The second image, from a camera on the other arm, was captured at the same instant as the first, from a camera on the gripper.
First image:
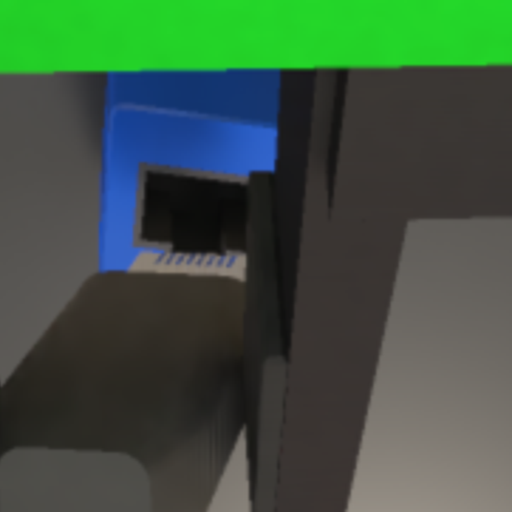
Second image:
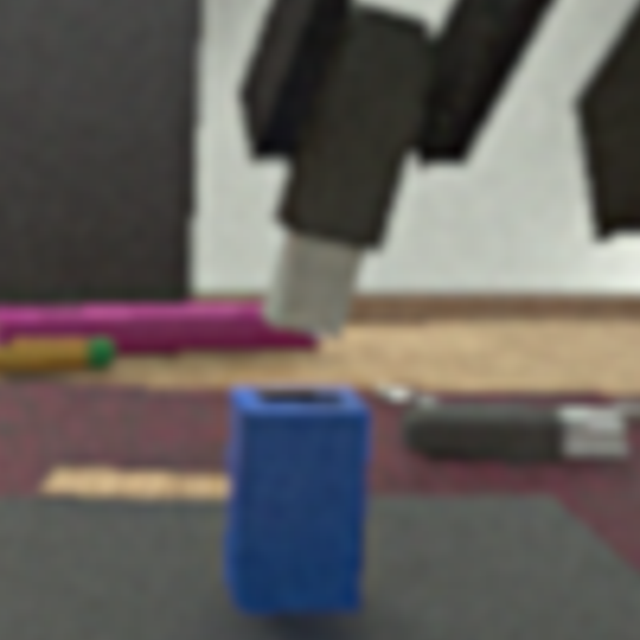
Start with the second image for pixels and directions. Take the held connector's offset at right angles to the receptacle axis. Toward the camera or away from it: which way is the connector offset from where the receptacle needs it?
Away

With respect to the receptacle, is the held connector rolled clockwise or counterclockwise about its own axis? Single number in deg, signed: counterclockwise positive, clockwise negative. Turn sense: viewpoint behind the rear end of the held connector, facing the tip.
+9

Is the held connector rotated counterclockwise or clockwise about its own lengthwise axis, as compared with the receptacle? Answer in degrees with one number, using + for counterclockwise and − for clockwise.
+9

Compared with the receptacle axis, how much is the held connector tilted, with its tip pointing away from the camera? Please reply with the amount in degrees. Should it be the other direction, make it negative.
+2

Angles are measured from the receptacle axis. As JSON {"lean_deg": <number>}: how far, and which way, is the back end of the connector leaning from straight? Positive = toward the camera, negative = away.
{"lean_deg": 2}

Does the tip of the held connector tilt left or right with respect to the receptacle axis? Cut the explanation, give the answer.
left

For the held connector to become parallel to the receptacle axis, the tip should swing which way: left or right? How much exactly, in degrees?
13 deg right
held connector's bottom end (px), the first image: (201, 287)
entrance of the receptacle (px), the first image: (202, 213)
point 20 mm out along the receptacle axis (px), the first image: (210, 292)
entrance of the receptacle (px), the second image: (300, 397)
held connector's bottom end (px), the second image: (301, 326)
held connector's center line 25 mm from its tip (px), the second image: (343, 177)
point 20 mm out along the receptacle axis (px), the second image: (305, 273)
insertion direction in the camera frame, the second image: [-0.04, 0.97, 0.26]
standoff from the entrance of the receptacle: 10.9 mm
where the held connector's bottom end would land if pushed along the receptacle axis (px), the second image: (298, 393)
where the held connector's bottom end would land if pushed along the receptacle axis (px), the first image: (197, 244)
